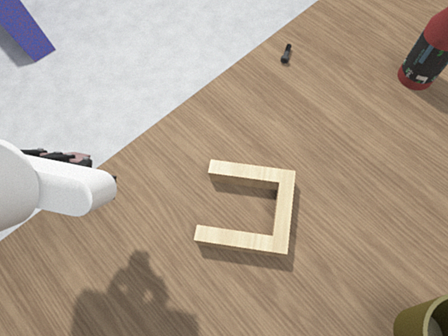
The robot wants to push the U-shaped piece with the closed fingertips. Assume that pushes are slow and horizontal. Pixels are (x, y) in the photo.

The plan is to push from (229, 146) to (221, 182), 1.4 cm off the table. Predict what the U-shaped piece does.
It slides, and turns counterclockwise by about 20° (seen from above).
